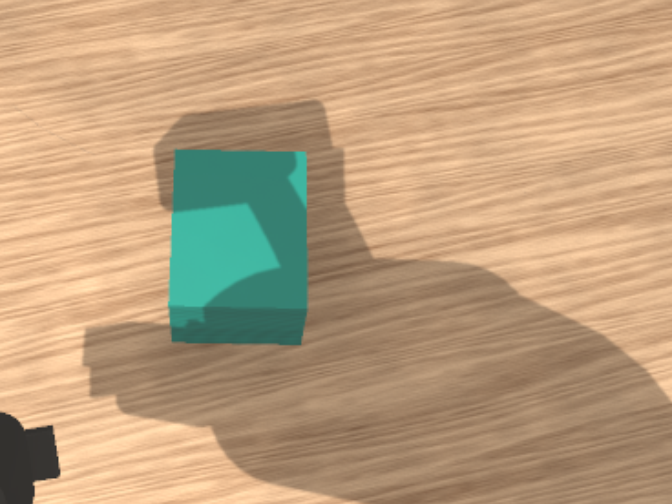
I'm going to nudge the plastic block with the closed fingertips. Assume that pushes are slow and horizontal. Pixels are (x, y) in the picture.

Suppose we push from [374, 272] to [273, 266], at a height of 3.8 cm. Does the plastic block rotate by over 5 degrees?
Yes
